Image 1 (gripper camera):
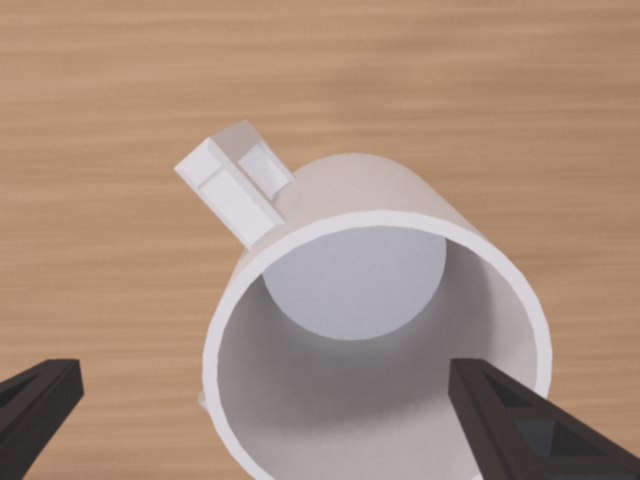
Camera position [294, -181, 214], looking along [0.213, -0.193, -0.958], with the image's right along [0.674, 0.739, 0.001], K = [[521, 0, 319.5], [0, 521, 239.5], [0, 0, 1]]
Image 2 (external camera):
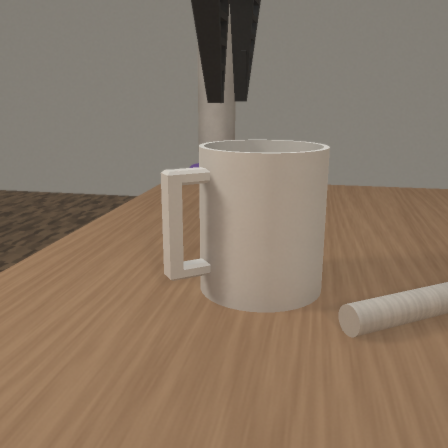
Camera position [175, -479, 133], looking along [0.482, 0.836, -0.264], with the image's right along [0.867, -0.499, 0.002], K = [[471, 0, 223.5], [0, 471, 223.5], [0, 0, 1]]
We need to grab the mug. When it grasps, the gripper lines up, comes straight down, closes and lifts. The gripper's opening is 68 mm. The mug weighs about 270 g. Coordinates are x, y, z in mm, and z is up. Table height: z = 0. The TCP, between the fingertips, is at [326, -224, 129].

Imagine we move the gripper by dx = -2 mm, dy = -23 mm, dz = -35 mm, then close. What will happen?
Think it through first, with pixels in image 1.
Open fingertips: [77, 350] and [341, 350]
Their height above the table: 94 mm
Way in: clear.
The fingers overlap it by 7 mm from their tips.
Width at the pads: 3 mm
Once gripped, the pads press on it about 10° from head-on.
Weight: about 270 g
Center of mass: [348, 278], 37 mm horizontally from the middle of where it's gripped
The pads can hold that.
Answer: It's held firmly, and lifts cleanly.
